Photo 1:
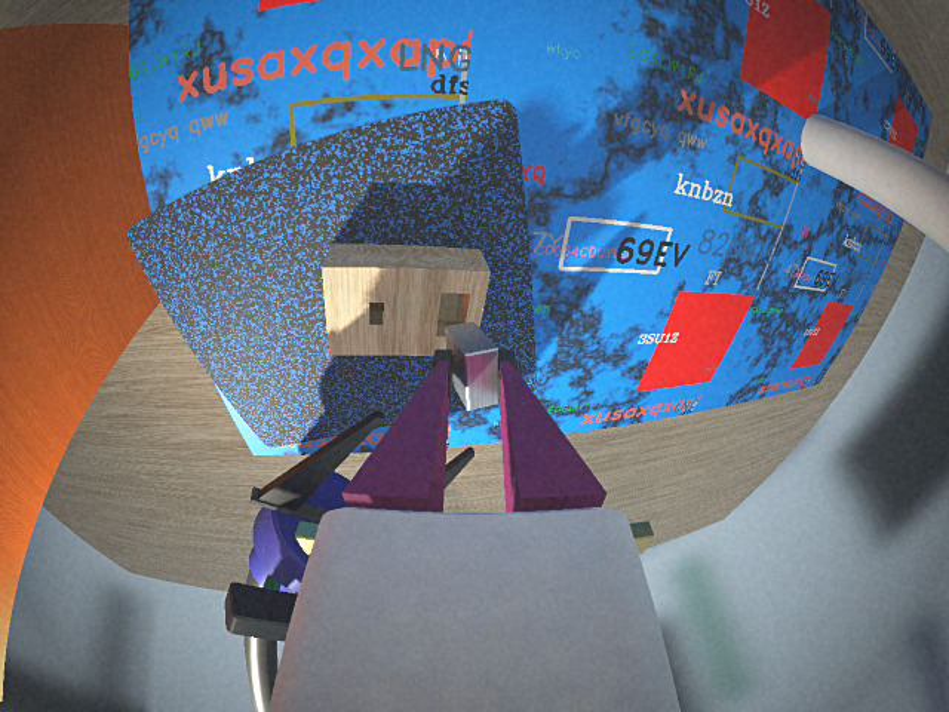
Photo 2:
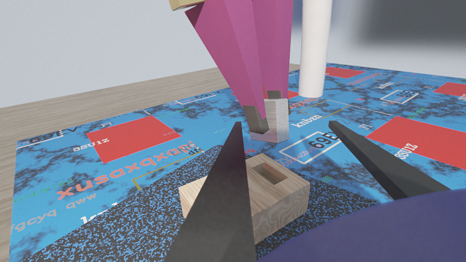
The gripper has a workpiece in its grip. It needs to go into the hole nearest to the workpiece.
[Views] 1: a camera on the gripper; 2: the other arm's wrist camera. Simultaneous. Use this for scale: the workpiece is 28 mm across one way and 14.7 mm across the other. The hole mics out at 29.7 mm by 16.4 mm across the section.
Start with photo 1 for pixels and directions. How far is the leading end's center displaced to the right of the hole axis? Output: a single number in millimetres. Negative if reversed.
0
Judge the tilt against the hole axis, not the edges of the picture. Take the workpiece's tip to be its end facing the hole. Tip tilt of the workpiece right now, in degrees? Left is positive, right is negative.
+11°
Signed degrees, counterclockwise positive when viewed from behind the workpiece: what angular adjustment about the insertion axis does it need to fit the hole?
-8
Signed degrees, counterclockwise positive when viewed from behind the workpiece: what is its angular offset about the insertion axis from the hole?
+8
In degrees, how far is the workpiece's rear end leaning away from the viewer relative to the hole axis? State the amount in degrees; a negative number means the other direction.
-12
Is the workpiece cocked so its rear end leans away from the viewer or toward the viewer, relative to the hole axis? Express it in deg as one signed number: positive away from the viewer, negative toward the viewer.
-12
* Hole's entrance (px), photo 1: [452, 315]
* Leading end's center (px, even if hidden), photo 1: [460, 349]
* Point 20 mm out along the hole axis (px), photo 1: [457, 337]
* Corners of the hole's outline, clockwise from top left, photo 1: [441, 292], [470, 293], [463, 337], [435, 336]
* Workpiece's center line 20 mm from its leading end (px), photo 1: [473, 367]
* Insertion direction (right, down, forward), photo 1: [-0.17, -0.64, 0.75]
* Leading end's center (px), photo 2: [269, 139]
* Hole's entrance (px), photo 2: [269, 172]
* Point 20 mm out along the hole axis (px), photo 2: [269, 152]
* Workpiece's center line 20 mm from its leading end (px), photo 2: [268, 115]
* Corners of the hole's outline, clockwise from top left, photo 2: [250, 168], [264, 161], [288, 177], [274, 185]
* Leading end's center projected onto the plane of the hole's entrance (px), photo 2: [268, 172]
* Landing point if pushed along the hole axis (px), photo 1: [452, 314]
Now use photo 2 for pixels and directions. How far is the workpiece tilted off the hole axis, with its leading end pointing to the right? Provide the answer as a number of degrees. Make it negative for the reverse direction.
5
